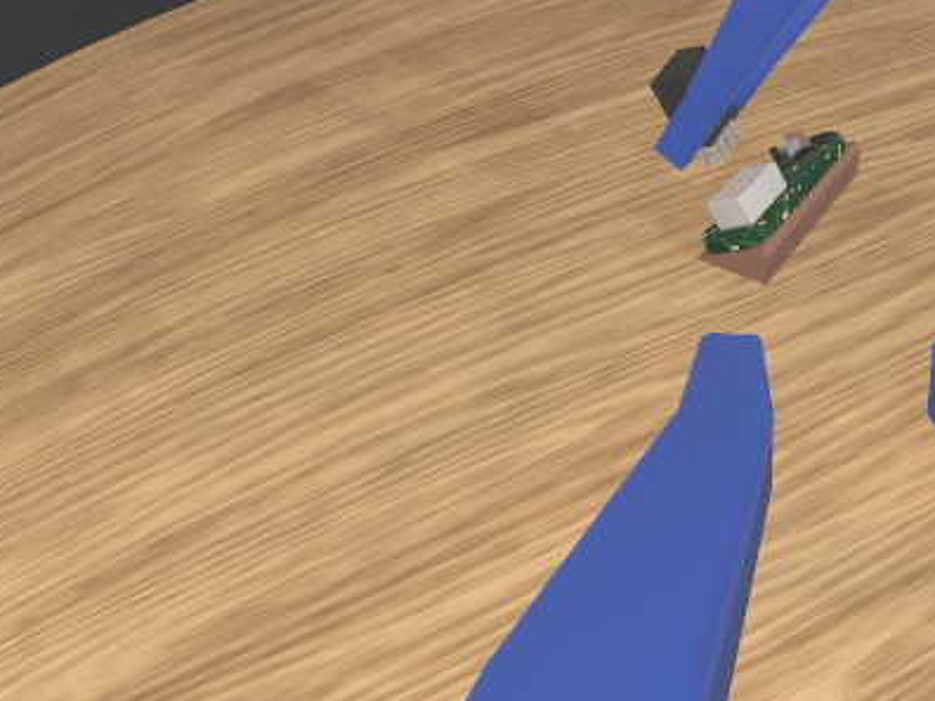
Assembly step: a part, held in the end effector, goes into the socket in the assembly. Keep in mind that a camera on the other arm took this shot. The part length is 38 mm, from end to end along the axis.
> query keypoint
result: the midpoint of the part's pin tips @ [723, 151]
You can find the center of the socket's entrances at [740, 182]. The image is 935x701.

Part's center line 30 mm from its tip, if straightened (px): [683, 77]
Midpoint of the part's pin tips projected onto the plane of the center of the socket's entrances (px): [739, 182]
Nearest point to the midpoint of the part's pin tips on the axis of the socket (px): [724, 151]
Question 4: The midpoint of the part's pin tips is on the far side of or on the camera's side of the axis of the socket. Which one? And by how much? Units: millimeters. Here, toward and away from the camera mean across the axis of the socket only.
Can't tell exactly from this view: somewhere between 1 mm to the camera's side and 11 mm to the far side. A closer look or another angle would help.
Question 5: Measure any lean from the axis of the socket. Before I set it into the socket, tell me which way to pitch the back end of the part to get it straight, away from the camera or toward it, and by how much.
Away from the camera by 12°
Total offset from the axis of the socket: 0 mm
